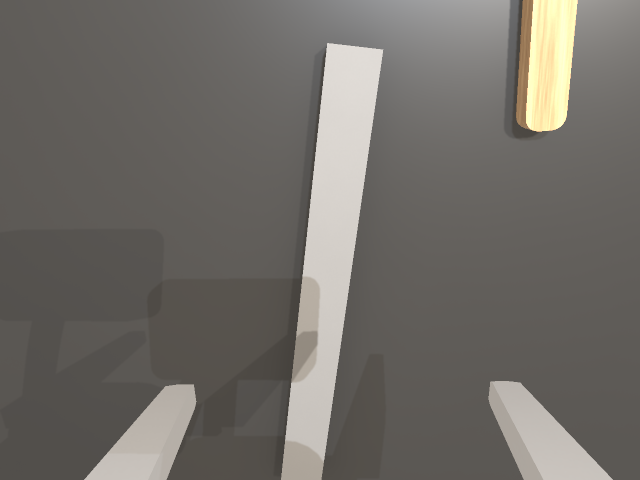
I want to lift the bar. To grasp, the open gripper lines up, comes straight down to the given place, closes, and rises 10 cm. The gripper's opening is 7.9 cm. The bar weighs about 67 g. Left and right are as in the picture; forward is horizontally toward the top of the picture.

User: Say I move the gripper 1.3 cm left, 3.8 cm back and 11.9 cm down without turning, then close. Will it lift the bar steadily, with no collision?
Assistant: Yes

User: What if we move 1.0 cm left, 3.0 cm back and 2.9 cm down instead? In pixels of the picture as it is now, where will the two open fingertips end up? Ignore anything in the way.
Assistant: (197, 411) and (424, 409)
